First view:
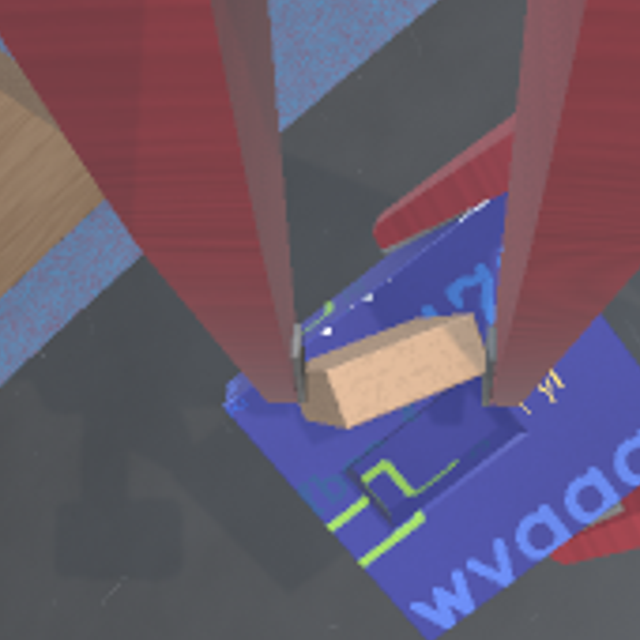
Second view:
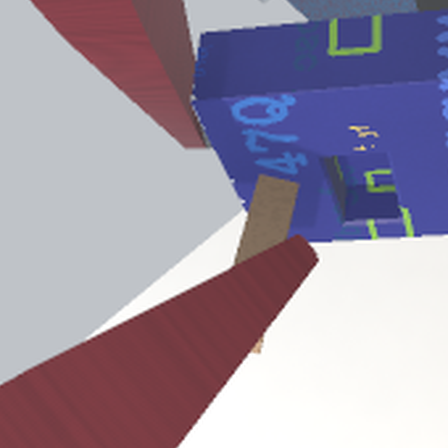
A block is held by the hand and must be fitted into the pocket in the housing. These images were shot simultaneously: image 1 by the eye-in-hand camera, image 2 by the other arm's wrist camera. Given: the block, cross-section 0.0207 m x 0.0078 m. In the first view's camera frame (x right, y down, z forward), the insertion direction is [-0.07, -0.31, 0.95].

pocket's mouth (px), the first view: (433, 453)
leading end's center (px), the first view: (360, 368)
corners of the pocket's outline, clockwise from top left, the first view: (345, 474), (474, 373), (522, 433), (394, 531)
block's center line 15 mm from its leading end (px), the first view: (387, 369)
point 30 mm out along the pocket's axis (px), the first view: (458, 521)
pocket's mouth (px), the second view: (364, 191)
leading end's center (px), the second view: (272, 215)
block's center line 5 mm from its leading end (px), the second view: (267, 232)
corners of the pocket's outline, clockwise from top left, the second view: (322, 158), (386, 154), (402, 220), (345, 224)
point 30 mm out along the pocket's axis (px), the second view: (361, 332)
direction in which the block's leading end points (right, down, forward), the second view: [0.12, -0.66, 0.75]
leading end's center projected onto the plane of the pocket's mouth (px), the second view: (273, 197)
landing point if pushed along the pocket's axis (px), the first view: (358, 362)
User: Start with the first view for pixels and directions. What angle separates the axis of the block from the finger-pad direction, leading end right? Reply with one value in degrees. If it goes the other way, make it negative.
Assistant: -16
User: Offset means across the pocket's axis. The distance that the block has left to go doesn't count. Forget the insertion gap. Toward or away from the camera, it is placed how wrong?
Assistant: Too much toward the camera
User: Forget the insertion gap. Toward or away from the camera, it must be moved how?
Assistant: Away from the camera
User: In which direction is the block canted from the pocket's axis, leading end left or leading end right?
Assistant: left
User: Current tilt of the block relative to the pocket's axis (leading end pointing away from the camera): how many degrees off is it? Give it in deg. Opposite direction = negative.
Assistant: 9
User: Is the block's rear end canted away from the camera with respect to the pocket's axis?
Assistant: no
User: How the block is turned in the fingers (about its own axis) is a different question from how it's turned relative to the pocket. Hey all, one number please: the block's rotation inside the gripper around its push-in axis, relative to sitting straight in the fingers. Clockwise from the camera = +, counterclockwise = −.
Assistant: -21°
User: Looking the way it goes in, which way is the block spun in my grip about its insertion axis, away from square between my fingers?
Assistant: Counterclockwise
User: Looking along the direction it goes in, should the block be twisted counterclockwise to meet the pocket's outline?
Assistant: Yes.
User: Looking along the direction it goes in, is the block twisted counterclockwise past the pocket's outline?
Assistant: No.
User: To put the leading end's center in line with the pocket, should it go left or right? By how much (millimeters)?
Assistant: 6.8 mm right
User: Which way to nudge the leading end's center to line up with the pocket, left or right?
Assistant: right
